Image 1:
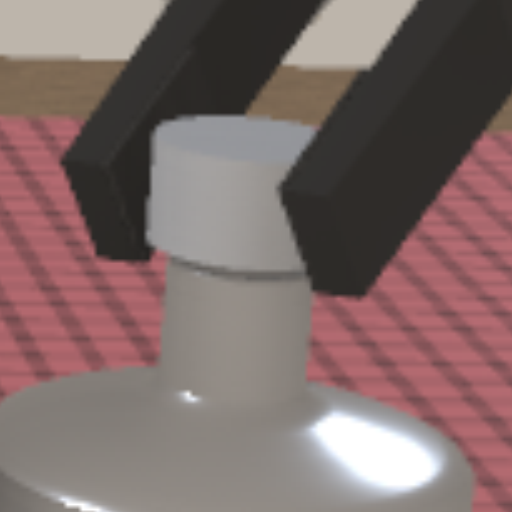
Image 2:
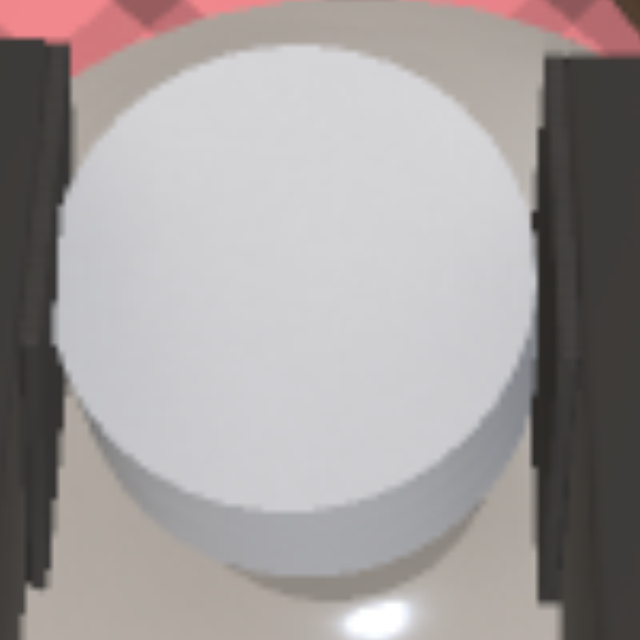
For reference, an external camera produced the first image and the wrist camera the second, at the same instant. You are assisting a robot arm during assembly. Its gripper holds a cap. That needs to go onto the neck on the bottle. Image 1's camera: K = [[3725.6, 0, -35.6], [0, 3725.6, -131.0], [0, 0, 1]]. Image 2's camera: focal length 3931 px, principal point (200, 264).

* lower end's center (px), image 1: (243, 246)
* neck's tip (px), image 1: (241, 260)
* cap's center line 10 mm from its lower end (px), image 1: (249, 163)
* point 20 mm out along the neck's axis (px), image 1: (255, 95)
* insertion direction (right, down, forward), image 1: [-0.07, 0.98, 0.17]
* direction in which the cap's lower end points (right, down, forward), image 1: [-0.06, 0.98, 0.16]
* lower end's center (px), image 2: (309, 354)
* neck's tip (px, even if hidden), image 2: (311, 363)
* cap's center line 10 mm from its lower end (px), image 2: (295, 293)
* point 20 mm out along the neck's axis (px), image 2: (279, 236)
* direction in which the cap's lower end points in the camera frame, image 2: [0.09, 0.31, 0.95]
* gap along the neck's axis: 2 mm
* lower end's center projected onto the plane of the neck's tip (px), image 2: (311, 364)
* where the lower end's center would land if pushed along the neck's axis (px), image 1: (242, 260)
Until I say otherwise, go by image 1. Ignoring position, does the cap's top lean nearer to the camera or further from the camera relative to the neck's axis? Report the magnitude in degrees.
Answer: 0°
